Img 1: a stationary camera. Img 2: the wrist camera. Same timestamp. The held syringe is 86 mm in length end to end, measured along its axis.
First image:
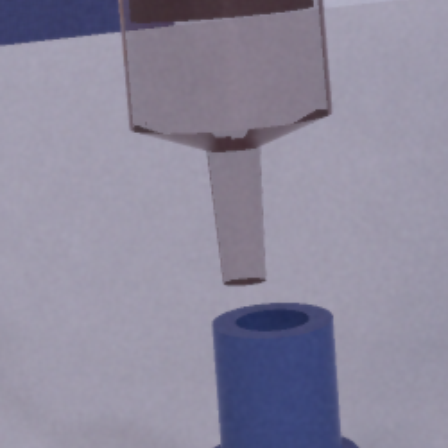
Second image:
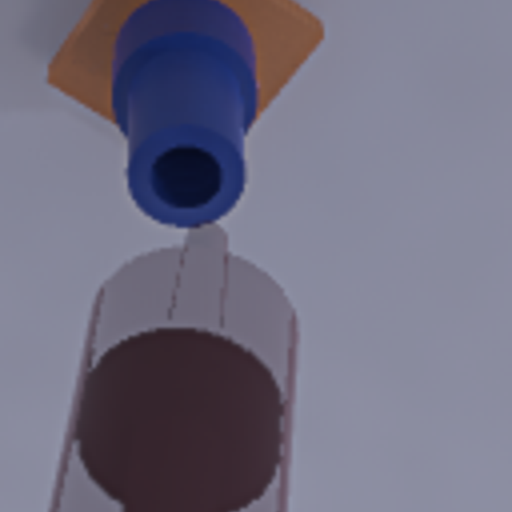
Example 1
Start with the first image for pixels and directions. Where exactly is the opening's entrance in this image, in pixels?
[272, 320]

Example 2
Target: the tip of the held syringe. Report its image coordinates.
[244, 281]

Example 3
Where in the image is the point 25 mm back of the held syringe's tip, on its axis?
[225, 51]

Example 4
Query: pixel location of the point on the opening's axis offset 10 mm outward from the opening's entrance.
[266, 231]

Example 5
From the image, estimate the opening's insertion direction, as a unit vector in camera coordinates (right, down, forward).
[0.07, 0.99, 0.10]

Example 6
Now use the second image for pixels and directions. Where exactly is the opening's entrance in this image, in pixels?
[186, 177]

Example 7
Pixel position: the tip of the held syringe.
[207, 238]

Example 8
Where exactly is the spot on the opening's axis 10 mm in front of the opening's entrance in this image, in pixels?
[187, 232]

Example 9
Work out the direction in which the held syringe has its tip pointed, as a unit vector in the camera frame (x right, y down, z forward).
[0.08, -0.76, 0.64]

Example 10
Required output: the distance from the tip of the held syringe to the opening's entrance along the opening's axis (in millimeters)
5.6 mm

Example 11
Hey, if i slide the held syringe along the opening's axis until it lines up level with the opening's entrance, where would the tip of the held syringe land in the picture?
[206, 208]

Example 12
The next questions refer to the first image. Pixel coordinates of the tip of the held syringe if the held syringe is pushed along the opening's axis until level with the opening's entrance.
[248, 331]

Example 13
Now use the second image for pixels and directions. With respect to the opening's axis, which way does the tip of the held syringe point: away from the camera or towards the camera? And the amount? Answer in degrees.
Away, 2°

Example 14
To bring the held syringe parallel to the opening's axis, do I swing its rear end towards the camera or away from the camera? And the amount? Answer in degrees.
Away, 2°

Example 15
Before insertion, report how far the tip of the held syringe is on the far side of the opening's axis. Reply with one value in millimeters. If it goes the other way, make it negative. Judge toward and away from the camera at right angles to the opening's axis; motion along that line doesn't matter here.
4.1

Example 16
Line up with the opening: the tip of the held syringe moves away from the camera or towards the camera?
Towards

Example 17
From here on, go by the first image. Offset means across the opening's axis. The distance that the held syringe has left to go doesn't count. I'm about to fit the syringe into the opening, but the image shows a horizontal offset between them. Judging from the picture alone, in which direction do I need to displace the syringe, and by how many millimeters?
Right, 2.7 mm.

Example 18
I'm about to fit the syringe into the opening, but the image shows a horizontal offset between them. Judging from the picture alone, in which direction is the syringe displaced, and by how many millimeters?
Left, 2.7 mm.
